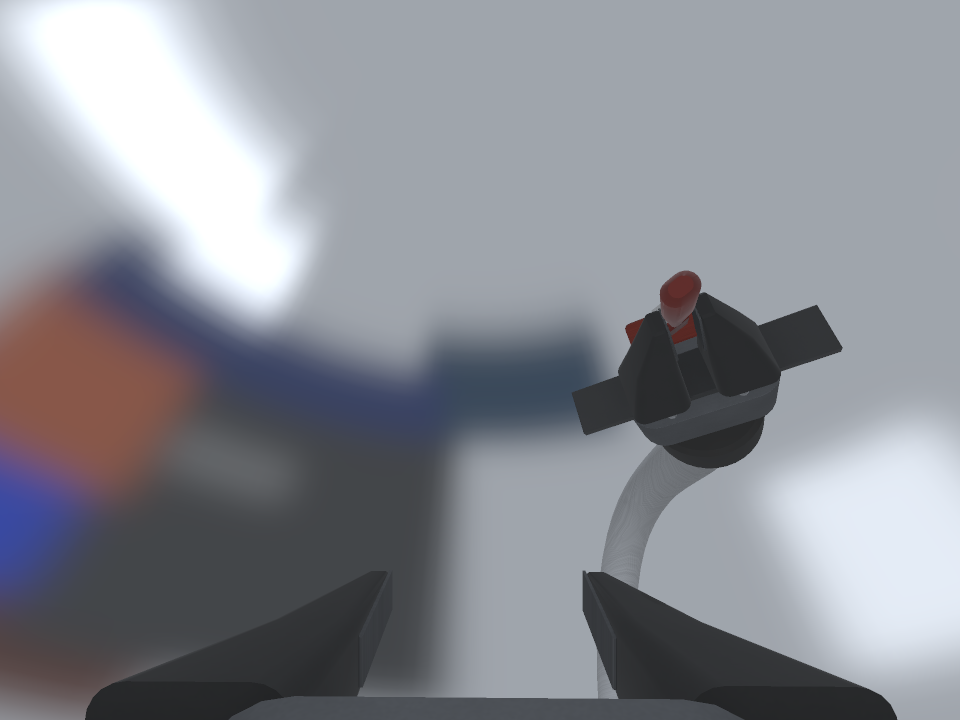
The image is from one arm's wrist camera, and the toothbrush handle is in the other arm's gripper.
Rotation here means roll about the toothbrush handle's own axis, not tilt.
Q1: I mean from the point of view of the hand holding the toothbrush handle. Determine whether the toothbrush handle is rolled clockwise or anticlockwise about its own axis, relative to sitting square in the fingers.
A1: clockwise
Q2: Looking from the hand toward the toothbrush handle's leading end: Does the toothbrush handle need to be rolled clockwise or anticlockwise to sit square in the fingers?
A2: anticlockwise
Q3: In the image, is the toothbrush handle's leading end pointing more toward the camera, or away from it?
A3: toward
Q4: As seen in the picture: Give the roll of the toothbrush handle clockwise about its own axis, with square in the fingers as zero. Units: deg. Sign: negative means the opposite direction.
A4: -18
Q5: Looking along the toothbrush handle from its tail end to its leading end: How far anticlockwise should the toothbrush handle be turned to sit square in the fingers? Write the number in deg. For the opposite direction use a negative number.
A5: +18
